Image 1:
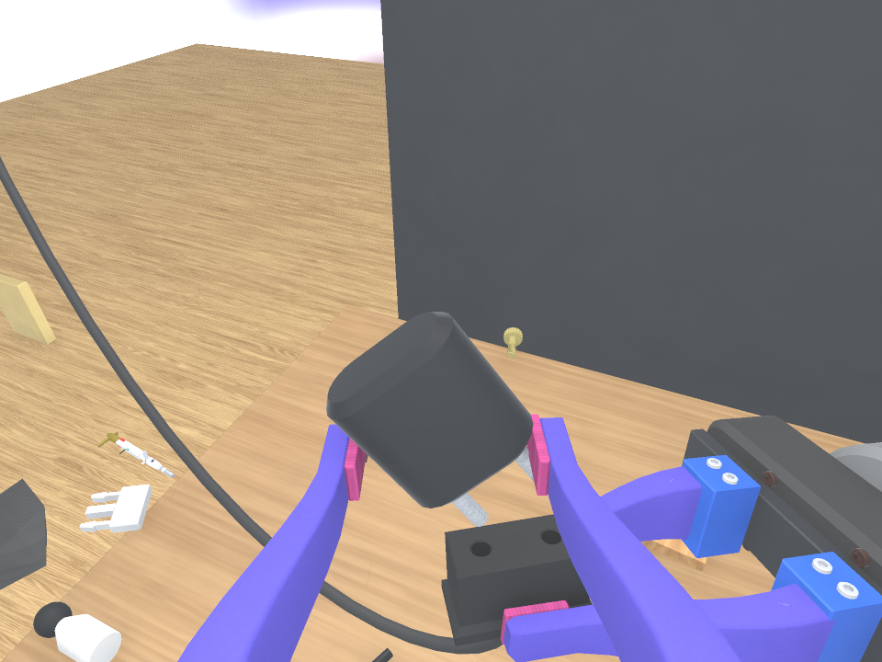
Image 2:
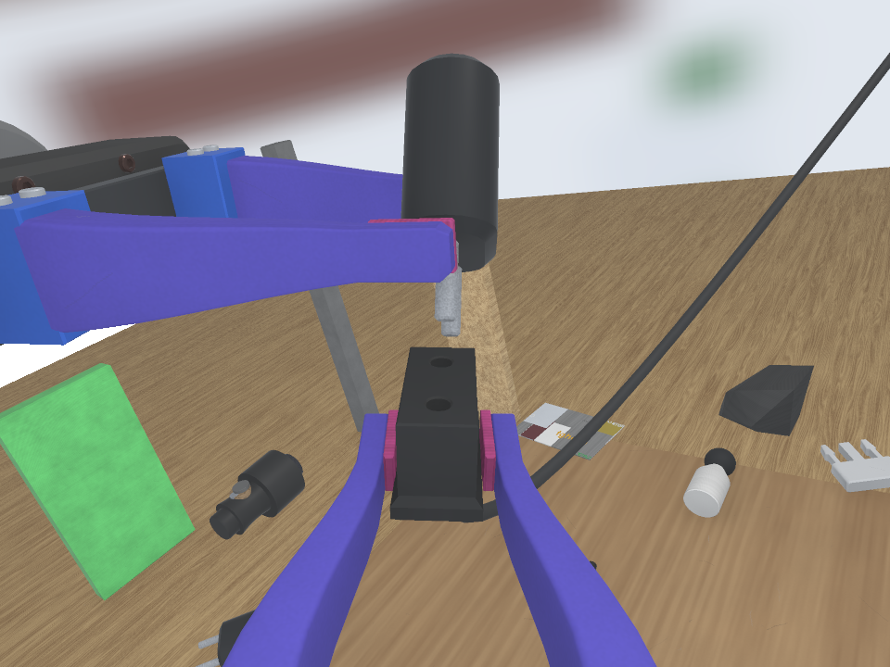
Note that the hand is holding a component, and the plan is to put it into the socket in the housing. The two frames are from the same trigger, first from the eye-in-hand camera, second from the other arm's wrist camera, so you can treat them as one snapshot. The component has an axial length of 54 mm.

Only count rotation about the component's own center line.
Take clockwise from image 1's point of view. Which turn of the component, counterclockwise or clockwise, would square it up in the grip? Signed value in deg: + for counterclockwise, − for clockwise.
-9.2

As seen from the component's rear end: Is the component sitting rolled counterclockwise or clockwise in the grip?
counterclockwise

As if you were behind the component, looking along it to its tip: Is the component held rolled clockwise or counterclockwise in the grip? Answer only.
counterclockwise

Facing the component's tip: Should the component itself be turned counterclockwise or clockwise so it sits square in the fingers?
counterclockwise
